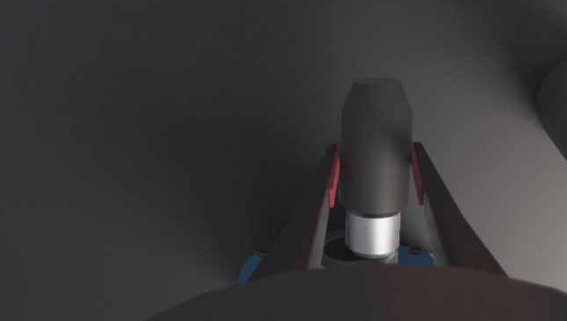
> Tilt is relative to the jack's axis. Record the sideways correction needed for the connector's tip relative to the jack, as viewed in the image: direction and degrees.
Right, 3.0°
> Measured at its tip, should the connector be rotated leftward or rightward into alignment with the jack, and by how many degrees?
Rightward, 3.0°
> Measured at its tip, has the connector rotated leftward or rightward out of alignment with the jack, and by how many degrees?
Leftward, 3.0°
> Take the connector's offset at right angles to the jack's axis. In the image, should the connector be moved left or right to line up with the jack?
Left
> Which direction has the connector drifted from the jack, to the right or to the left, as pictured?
It has drifted to the right.
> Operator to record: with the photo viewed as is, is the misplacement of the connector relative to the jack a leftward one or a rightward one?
Rightward
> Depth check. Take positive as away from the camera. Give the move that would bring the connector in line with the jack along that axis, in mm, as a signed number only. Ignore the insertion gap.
+2
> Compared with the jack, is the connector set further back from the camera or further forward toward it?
Further forward
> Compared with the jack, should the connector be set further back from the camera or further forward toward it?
Further back
